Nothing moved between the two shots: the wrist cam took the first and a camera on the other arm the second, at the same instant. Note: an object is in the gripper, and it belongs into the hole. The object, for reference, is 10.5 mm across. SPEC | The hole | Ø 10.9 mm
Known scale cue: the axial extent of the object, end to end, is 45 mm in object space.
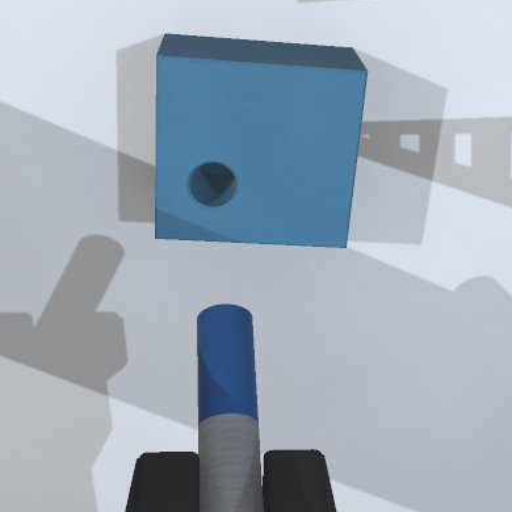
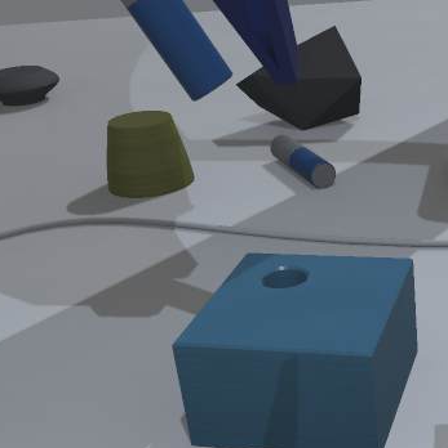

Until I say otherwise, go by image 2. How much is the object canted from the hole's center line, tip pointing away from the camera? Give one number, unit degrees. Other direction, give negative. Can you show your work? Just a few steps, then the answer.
If it were straight, the object would be seen about 77° from end-on
It's seen about 86° from end-on
Its rear end leans 86 - 77 = 9° farther from the camera, so its tip points closer to the camera
Final answer: -9

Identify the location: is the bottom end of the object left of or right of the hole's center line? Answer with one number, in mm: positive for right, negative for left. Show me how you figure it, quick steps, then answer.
Tip at (213, 88), hole at (284, 276)
Gap along the axis ≈ 46.0 mm
Pushed straight in, it lands at (242, 281)
Its miss has a component of 41.9 px left
Scale that way ≈ 4.26 px/mm
Offset = 41.9 / 4.26 = 9.8 mm
Final answer: -9.8

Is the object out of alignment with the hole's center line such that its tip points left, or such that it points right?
right
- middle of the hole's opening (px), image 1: (213, 186)
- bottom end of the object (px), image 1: (224, 317)
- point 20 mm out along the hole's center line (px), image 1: (211, 218)
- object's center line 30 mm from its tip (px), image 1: (230, 467)
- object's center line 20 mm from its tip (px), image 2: (155, 5)
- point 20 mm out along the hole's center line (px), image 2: (274, 198)
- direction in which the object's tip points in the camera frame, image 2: [0.52, 0.77, 0.37]
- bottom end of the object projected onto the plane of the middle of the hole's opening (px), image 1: (226, 223)

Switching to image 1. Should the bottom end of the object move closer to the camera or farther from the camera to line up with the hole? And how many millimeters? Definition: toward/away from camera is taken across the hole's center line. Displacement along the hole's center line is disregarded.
closer, 9.3 mm

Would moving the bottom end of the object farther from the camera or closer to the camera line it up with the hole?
closer

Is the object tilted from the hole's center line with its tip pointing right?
no

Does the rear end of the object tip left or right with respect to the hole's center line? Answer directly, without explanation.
right
